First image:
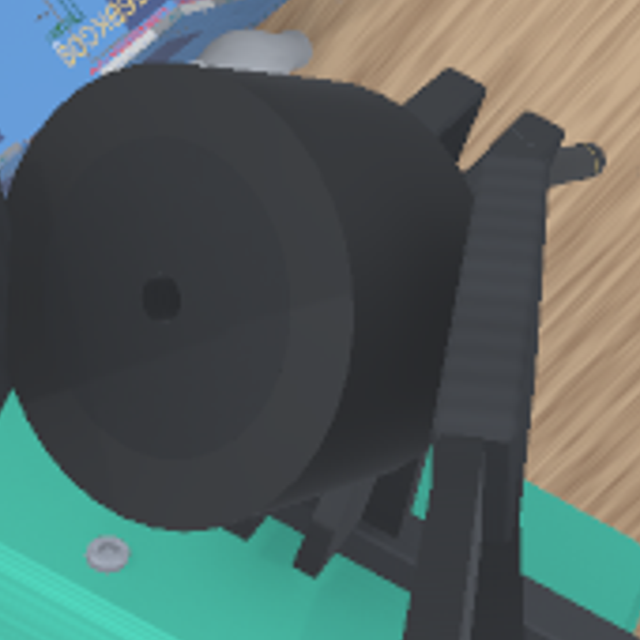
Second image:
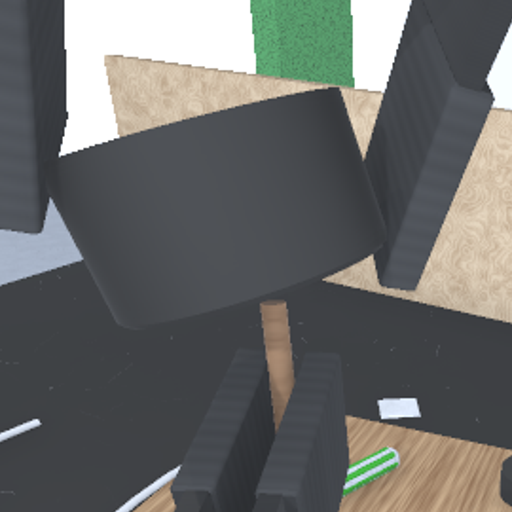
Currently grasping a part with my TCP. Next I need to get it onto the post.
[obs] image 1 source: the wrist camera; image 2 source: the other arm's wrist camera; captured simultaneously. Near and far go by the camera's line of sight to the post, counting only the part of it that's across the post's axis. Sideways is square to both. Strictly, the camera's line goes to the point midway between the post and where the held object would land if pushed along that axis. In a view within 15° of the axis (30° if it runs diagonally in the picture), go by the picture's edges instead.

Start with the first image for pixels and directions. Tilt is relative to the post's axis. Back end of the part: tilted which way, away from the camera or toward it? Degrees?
Away from the camera, 13.9°
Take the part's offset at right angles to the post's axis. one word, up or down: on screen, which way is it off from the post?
down
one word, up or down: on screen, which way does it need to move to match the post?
up
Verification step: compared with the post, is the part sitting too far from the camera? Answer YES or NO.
YES
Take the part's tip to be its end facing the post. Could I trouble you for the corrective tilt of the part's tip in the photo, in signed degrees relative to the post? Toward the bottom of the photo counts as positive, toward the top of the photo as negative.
-7.1°
